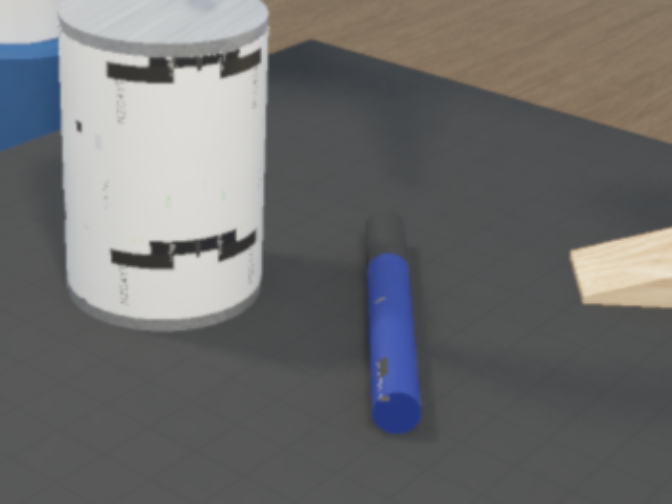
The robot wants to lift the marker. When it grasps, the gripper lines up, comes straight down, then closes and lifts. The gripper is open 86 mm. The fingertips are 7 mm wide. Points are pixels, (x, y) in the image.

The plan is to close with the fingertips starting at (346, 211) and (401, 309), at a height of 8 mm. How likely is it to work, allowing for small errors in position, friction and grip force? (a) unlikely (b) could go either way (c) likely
a
